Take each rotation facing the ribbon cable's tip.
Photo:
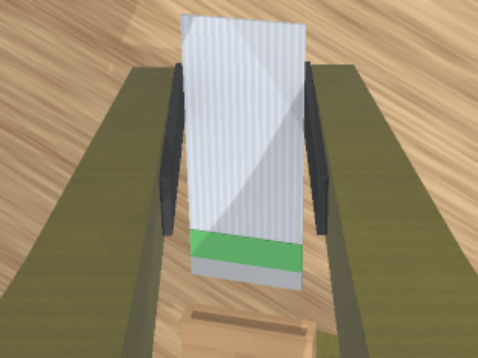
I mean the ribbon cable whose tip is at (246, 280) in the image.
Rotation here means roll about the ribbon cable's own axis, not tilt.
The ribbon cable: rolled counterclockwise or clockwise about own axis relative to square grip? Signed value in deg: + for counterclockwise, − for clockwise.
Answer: 13

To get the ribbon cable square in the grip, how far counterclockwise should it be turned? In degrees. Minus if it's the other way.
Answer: -13
